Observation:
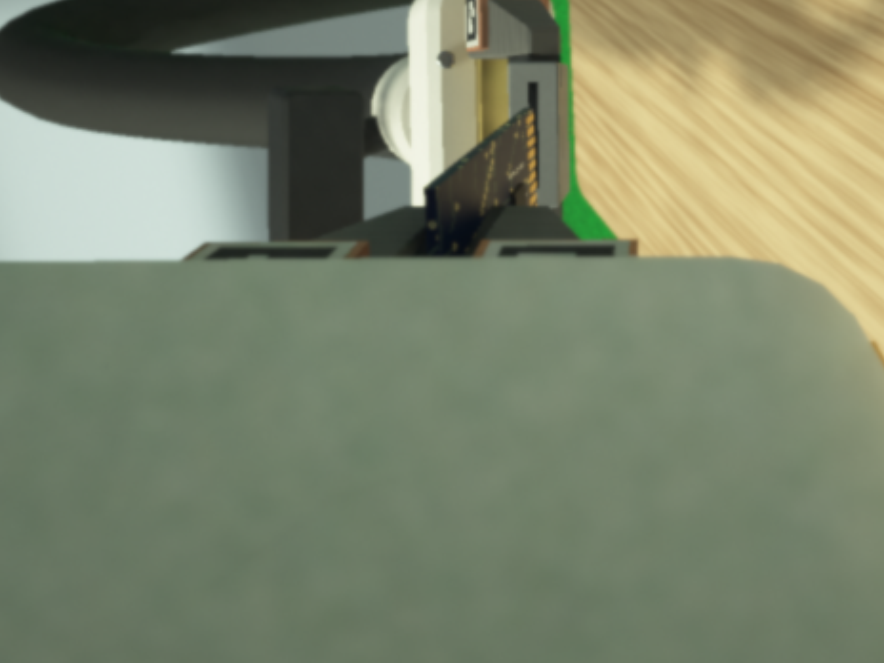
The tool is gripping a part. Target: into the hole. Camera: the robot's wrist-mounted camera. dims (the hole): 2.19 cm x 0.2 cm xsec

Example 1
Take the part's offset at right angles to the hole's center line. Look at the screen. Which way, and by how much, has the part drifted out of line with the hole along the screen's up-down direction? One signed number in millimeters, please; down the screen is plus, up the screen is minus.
+3.9 mm
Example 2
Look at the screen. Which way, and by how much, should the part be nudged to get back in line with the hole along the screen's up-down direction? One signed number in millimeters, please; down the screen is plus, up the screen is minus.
-3.9 mm
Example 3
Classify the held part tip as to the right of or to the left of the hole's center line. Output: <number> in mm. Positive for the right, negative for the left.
2.9
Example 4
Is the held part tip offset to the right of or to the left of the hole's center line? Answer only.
right
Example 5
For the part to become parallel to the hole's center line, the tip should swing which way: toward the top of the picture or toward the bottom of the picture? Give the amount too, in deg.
down, 11 degrees
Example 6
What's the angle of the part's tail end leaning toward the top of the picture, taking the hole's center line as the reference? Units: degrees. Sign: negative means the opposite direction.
-11
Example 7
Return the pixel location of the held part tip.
(531, 168)
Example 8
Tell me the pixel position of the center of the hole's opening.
(533, 135)
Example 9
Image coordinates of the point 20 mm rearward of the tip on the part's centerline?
(494, 208)
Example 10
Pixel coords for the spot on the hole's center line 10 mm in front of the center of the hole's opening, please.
(526, 139)
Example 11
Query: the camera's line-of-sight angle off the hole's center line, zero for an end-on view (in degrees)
9 degrees
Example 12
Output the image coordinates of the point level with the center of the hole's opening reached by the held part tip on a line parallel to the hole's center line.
(548, 154)
